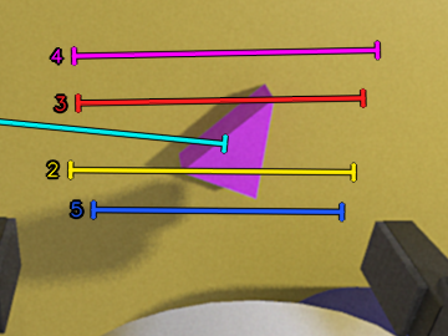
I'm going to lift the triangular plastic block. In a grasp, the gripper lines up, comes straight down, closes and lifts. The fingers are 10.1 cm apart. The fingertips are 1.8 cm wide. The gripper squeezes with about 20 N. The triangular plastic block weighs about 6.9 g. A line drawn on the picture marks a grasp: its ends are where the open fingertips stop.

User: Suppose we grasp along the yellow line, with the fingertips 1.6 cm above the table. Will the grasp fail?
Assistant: Yes
